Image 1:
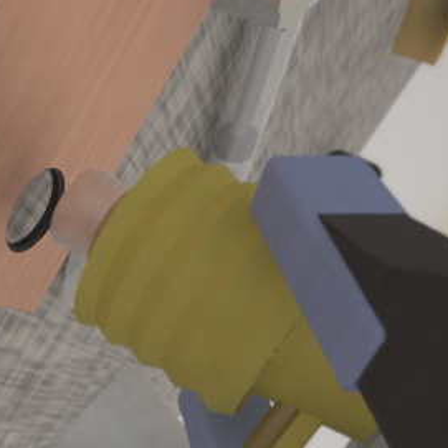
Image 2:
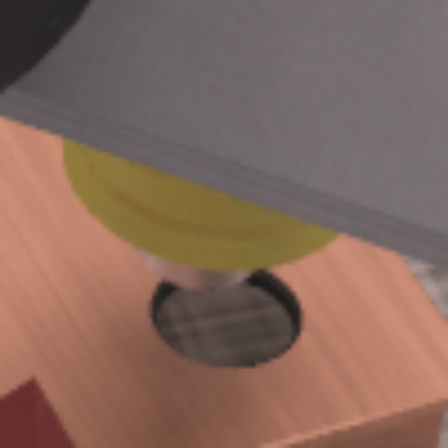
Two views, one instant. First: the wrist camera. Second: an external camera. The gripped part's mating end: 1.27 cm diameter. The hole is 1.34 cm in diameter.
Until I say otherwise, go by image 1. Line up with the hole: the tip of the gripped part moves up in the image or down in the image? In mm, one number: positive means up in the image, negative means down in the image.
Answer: -4
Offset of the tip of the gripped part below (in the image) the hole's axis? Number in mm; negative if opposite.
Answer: -4
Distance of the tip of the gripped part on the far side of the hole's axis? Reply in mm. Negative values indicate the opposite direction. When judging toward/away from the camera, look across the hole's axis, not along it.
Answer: -2
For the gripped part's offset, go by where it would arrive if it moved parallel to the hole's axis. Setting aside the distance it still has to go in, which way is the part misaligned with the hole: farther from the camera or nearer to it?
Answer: Nearer
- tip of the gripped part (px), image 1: (75, 205)
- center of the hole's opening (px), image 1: (36, 211)
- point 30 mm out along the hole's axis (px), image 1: (202, 303)
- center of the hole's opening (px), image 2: (226, 313)
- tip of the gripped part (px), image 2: (198, 245)
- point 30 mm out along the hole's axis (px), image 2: (257, 81)
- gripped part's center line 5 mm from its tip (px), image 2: (205, 207)
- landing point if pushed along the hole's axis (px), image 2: (191, 293)
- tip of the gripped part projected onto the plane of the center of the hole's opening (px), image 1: (42, 188)
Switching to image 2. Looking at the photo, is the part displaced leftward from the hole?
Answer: Yes
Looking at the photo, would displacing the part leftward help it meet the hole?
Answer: No
